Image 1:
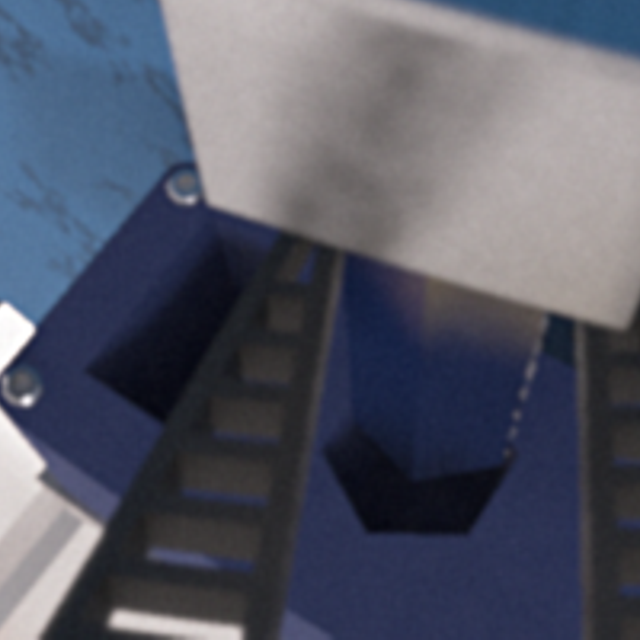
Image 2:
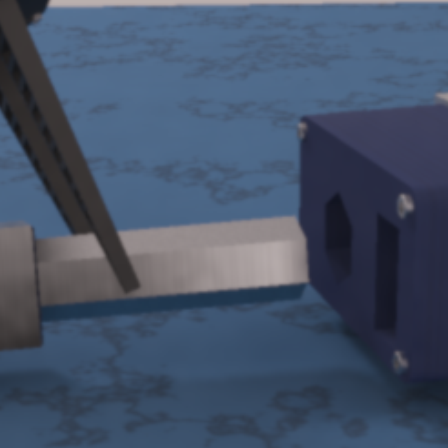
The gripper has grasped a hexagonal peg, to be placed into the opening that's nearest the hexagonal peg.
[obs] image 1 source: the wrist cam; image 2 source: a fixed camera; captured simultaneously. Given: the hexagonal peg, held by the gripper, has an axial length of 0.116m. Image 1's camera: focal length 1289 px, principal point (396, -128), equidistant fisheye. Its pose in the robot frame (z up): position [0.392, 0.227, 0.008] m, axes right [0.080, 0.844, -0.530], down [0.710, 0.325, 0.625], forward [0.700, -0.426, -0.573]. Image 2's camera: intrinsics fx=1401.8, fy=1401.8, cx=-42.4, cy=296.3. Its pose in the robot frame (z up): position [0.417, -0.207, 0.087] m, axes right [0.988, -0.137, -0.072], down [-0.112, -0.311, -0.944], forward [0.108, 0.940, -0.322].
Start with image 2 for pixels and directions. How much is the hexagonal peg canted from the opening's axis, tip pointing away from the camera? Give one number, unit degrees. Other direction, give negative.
-1
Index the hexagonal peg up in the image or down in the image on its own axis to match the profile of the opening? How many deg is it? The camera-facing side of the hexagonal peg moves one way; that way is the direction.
13° down
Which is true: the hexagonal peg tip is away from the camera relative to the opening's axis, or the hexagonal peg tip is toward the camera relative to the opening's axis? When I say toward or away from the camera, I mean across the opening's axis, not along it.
Away
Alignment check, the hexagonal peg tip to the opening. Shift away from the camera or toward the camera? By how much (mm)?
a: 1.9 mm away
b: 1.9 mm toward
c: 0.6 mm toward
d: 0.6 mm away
b
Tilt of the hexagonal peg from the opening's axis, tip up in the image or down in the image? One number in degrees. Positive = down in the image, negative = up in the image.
0
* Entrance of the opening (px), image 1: (419, 453)
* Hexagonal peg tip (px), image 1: (441, 401)
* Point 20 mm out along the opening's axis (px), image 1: (420, 411)
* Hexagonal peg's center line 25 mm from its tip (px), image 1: (448, 336)
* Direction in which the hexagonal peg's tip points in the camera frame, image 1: [-0.01, 0.68, 0.73]
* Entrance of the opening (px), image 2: (337, 238)
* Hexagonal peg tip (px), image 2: (297, 257)
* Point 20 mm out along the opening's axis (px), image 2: (272, 244)
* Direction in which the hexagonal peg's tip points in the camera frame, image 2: [1.00, -0.09, 0.01]
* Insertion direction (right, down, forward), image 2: [1.00, -0.09, 0.03]
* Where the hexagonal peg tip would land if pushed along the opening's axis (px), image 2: (337, 254)
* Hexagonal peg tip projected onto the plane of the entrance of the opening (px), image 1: (439, 427)
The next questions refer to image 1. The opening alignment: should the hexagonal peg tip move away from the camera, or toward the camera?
Toward
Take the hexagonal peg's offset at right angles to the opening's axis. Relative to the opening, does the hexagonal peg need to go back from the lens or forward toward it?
Forward toward the lens, 4.3 mm.
